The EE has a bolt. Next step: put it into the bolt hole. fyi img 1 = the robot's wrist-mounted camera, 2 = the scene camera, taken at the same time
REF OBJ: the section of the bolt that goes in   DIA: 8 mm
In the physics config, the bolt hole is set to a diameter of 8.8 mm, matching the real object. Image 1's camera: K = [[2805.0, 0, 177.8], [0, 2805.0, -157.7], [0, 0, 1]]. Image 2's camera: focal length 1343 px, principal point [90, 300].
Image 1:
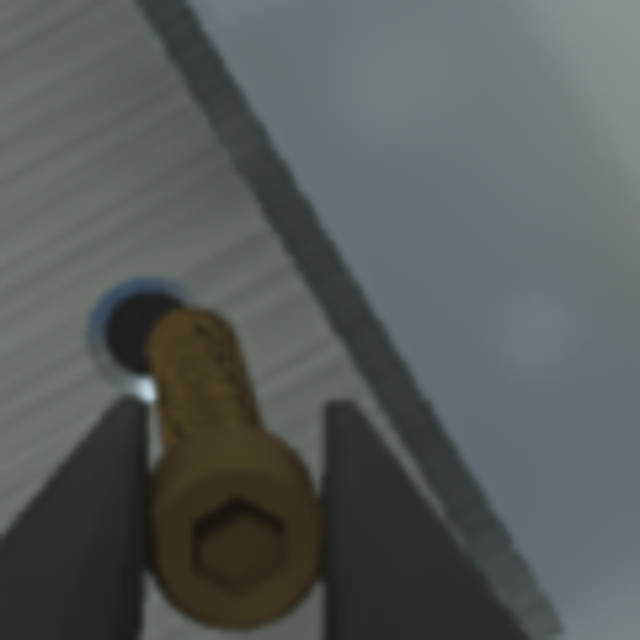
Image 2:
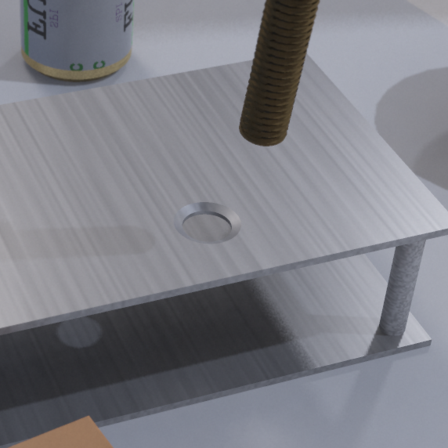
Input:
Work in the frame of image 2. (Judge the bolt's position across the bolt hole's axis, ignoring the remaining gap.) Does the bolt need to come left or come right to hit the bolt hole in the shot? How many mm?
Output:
Left, 7.6 mm
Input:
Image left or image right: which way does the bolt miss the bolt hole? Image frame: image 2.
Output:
Image right
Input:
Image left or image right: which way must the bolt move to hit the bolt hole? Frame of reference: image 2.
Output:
Image left
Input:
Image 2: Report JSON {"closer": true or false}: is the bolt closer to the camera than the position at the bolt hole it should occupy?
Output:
{"closer": true}
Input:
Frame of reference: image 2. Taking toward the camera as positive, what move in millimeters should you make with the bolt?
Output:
-5.0 mm
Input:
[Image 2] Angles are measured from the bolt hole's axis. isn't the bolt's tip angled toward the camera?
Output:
no
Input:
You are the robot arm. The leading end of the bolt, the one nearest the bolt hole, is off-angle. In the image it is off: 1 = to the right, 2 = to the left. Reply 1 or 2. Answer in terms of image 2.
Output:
2
